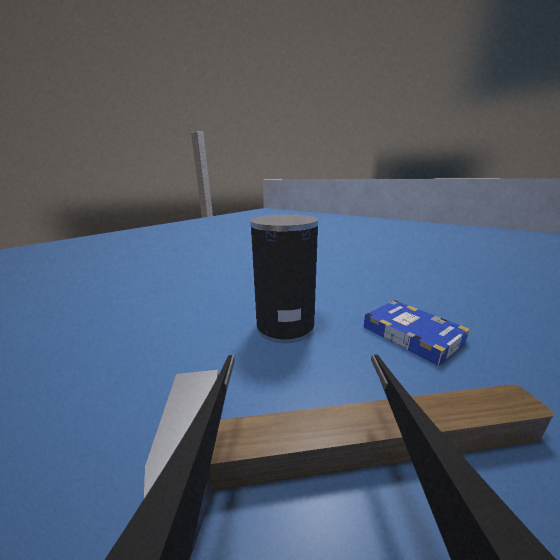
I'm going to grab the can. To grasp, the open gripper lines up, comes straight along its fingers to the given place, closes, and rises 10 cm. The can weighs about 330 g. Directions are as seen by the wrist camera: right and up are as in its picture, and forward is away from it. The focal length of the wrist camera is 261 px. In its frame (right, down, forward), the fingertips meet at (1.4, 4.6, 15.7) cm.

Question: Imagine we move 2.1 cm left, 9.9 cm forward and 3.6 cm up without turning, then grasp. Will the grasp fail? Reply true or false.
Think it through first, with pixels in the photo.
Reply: Open fingertips: (230, 291) and (314, 290)
Their height above the table: 5.7 cm
Way in: clear.
The fingers overlap it by 0.6 cm from their tips.
They meet a corner or a slope.
That's too steep for friction to hold.
Answer: true

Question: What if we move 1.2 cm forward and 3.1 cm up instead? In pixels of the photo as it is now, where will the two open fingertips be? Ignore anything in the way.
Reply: (237, 304) and (364, 303)

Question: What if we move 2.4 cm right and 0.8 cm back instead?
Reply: (274, 361) and (418, 361)

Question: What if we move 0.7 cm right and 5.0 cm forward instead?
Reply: (253, 338) and (357, 338)

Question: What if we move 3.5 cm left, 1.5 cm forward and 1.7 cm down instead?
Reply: (185, 376) and (308, 375)

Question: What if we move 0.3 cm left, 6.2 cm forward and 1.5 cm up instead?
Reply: (244, 317) and (342, 316)

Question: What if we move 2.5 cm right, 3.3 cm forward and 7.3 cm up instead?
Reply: (276, 244) and (389, 242)

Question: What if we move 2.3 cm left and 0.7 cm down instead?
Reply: (196, 369) and (332, 369)

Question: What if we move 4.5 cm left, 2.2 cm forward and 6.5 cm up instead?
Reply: (174, 253) and (293, 252)
